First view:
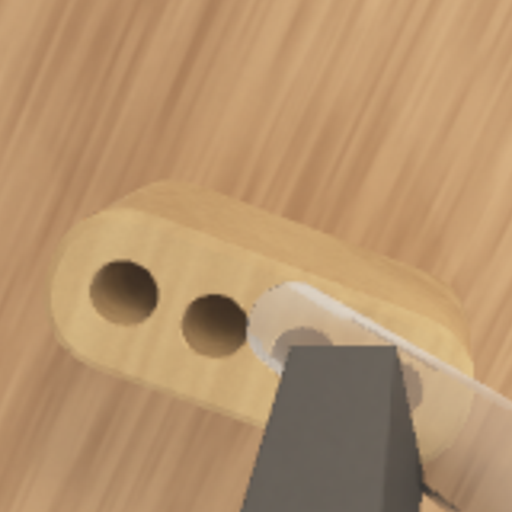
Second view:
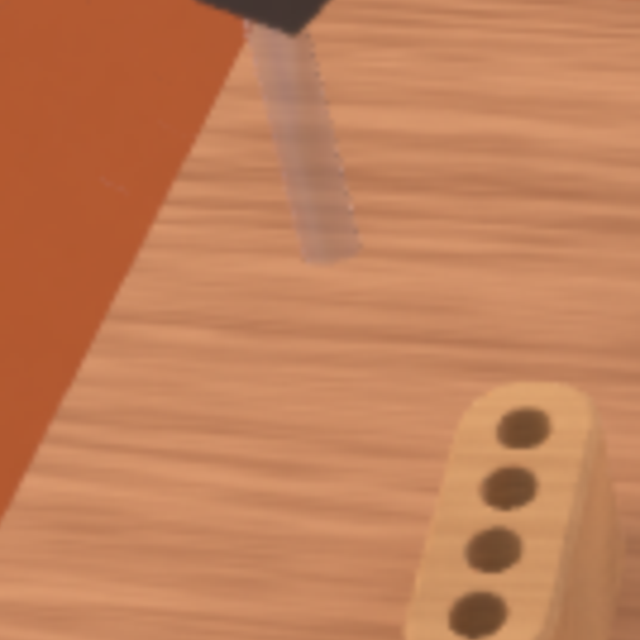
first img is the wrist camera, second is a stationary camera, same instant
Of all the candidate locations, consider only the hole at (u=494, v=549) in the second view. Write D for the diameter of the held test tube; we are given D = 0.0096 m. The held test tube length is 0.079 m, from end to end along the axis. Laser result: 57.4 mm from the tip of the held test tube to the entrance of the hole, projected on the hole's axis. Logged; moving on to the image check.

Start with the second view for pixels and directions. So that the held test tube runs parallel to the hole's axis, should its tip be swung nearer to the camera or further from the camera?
Further
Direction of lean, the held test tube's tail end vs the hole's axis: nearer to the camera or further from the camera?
Further
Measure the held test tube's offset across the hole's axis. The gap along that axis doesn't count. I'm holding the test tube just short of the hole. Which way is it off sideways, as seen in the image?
Left.
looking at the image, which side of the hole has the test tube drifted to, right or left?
left
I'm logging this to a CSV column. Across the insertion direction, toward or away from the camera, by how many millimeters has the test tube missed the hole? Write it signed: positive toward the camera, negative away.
-18
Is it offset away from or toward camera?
Away
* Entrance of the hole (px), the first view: [214, 327]
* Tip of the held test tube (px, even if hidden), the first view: [288, 324]
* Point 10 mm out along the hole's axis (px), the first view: [202, 343]
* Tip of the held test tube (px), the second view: [333, 255]
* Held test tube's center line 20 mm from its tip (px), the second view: [304, 139]
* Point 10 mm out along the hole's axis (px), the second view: [485, 510]
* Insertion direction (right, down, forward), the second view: [0.07, 0.74, 0.67]
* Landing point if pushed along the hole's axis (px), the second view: [395, 494]
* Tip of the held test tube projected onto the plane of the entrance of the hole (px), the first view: [333, 235]
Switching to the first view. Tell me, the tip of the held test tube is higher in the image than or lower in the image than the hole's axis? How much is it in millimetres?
14 mm higher
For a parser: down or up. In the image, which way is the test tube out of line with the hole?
up
